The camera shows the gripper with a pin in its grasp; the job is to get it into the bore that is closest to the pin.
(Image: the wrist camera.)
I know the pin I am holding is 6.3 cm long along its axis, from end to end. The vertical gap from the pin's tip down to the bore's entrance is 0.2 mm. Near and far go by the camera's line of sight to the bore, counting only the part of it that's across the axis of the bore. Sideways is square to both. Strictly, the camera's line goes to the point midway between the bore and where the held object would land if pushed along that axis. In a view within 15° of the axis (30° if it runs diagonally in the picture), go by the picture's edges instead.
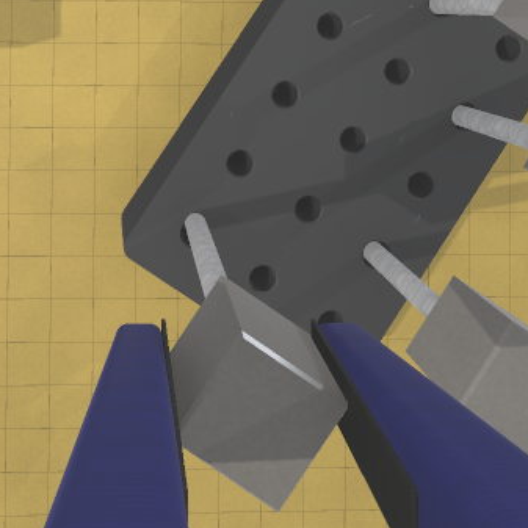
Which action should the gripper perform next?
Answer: Swing the pin's tail end 2° right, pivoting on its tip. Move the pin 0.001 m left and 0.003 m away from the camera. Then push it straight in.
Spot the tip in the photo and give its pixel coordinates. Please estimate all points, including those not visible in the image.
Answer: (195, 222)
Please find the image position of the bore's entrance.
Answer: (194, 233)
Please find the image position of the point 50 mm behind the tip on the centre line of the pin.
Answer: (239, 357)
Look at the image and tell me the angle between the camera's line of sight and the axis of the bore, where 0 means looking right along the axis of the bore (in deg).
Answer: 25°
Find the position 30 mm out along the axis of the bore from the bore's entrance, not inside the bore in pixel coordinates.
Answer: (221, 302)
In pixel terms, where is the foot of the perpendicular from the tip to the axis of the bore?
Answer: (194, 234)
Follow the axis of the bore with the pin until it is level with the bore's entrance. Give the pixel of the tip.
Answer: (194, 222)
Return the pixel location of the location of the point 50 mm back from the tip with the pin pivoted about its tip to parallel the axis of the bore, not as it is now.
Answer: (251, 357)
